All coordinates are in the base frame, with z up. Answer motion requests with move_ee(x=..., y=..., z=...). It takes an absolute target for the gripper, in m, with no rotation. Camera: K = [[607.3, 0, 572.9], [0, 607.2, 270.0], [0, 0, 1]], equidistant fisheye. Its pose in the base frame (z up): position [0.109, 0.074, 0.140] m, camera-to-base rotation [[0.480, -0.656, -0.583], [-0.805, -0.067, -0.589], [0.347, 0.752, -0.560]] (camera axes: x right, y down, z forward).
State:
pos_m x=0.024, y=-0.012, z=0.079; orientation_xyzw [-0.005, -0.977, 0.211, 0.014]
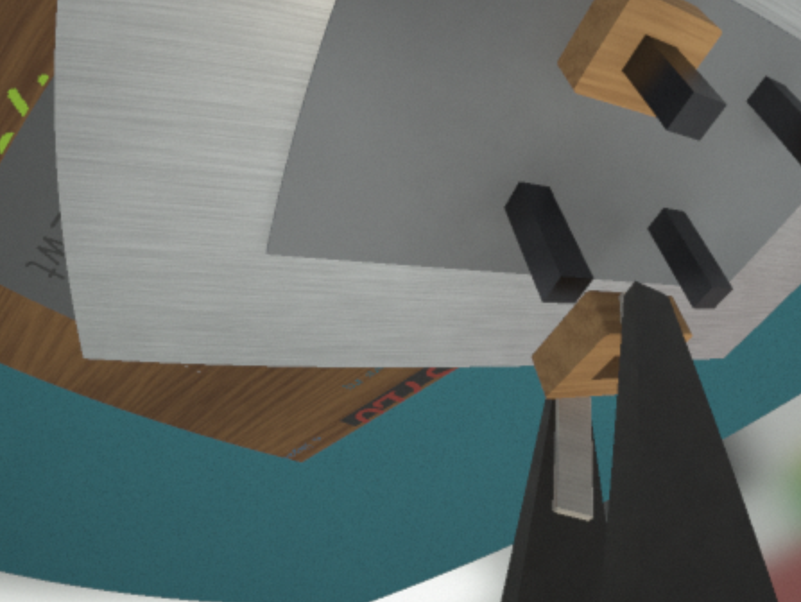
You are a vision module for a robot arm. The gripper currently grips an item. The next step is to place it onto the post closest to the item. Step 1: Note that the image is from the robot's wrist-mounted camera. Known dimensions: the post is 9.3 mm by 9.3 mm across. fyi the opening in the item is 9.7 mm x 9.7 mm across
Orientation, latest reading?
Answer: [-0.005, -0.977, 0.211, 0.014]

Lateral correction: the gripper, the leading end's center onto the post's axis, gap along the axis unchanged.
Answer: move_ee(x=0.024, y=-0.007, z=0.079)
